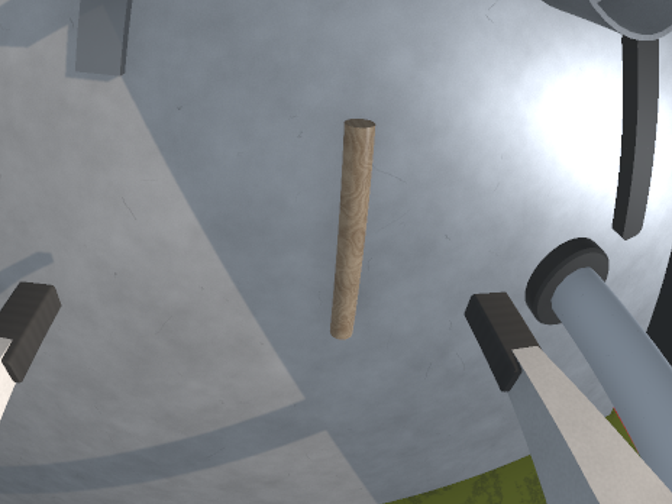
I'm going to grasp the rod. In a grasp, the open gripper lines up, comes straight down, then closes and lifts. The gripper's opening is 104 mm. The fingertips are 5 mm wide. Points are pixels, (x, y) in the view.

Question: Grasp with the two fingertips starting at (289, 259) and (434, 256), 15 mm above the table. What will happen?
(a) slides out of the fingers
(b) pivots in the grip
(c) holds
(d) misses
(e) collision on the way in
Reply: a
